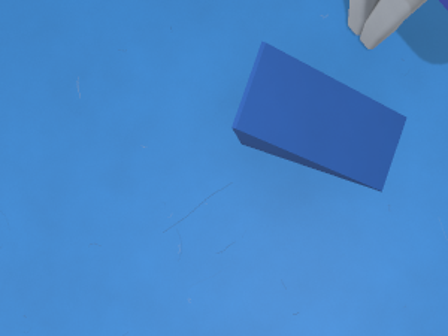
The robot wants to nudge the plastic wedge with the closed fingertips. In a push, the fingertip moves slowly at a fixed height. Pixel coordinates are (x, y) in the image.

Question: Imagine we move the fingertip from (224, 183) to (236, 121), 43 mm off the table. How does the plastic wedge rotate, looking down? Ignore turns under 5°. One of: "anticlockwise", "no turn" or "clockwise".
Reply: clockwise
